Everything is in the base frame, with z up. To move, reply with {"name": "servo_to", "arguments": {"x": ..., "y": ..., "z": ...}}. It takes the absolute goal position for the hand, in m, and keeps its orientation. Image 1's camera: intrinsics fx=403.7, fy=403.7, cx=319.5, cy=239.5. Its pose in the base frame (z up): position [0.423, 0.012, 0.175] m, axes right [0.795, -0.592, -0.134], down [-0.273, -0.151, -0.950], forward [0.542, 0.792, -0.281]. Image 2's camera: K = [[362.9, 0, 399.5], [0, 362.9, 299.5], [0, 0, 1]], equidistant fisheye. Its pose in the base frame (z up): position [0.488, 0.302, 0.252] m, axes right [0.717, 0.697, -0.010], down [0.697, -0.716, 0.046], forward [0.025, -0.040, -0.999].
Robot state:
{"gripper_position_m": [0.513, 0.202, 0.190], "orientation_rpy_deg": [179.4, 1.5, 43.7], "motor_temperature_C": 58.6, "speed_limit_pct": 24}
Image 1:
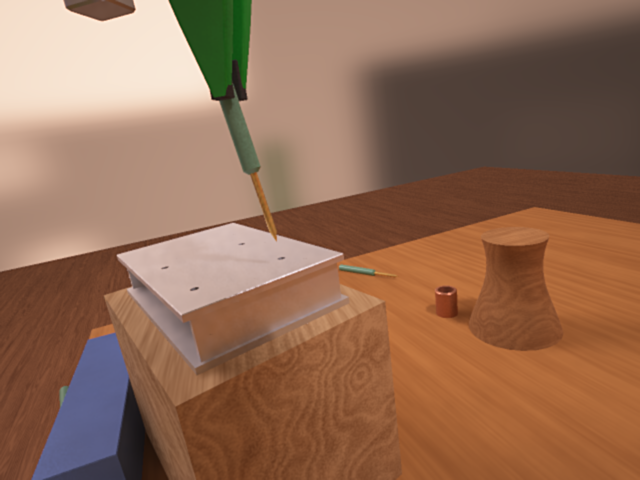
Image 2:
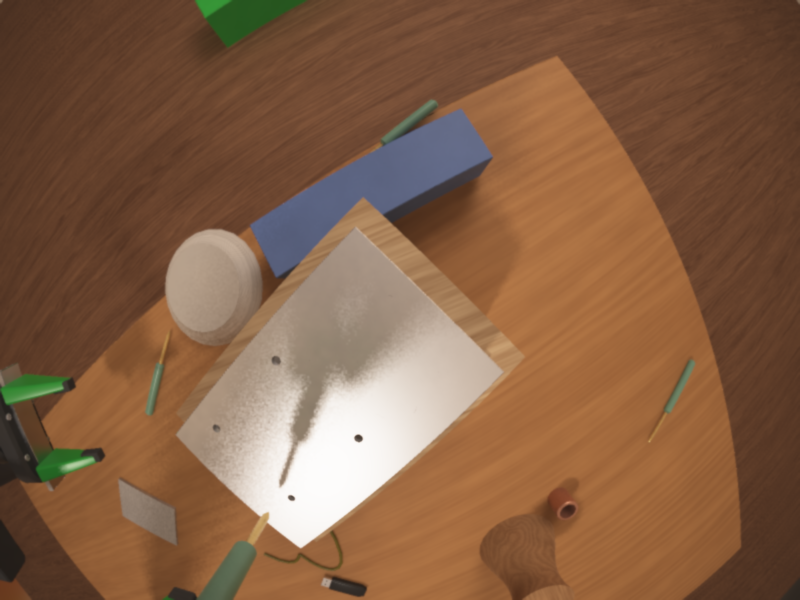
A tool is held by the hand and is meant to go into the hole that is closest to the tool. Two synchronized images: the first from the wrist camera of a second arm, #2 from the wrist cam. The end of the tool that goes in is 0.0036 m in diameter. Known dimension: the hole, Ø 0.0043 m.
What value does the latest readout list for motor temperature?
58.6 C
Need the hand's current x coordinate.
0.513 m
